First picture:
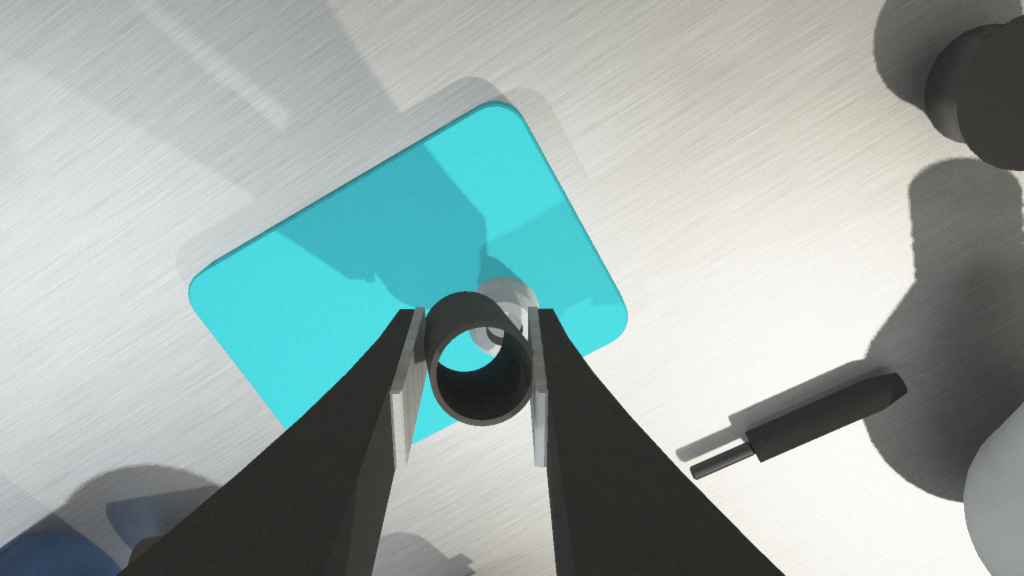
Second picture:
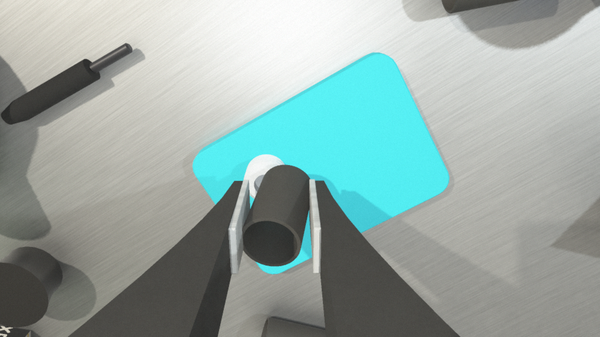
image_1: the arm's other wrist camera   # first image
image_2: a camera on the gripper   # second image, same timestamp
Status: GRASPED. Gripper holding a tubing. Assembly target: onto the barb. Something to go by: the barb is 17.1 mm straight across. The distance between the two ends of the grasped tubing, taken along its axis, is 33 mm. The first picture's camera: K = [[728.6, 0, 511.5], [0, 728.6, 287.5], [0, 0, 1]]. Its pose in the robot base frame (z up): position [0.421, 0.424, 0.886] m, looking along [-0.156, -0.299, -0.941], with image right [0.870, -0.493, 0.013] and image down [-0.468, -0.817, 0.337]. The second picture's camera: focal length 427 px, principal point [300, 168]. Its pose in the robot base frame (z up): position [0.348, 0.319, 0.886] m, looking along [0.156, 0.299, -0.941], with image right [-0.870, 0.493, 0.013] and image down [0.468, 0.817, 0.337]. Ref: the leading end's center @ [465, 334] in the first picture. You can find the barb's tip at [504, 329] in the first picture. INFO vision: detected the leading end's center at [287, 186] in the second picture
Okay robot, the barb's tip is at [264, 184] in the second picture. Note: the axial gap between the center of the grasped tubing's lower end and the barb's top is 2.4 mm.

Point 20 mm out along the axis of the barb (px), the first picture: [504, 367]
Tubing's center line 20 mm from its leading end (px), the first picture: [475, 355]
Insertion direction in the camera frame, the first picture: [-0.01, -0.34, 0.94]
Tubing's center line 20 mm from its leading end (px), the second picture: [277, 217]
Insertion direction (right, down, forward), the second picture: [-0.01, -0.34, 0.94]
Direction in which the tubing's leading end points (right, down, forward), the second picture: [0.14, -0.50, 0.86]
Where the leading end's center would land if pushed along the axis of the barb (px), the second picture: [287, 184]
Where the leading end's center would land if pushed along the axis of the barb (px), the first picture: [466, 329]
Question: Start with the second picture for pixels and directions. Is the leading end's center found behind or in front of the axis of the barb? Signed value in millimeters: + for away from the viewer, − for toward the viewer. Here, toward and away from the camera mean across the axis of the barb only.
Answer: -1.2
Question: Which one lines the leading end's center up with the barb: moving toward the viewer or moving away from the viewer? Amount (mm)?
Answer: 1.2 mm away
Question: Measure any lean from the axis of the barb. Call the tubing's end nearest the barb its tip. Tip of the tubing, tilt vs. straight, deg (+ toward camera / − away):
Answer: 12°
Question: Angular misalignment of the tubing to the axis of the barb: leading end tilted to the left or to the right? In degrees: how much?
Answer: 7 deg right
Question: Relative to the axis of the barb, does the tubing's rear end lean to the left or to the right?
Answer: Left
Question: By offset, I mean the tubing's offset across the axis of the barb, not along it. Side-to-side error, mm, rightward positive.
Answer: 8.7 mm
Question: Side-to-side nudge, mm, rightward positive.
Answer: -8.7 mm
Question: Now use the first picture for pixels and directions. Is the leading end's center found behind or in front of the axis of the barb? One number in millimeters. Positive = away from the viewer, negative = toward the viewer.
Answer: +0.7
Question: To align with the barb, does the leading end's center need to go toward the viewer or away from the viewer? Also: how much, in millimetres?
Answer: 0.7 mm toward
